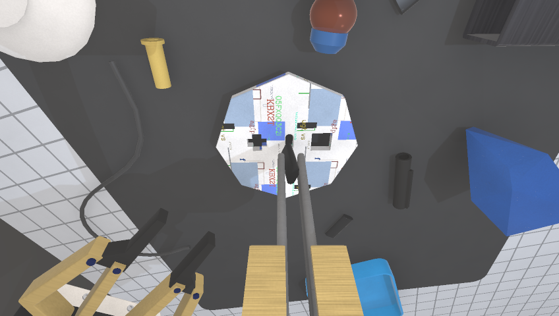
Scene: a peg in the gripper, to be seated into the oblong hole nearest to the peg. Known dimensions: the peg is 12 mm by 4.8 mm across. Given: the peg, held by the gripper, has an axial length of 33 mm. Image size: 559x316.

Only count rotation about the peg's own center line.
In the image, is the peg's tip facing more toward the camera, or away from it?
away
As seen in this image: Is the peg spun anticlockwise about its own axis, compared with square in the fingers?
no
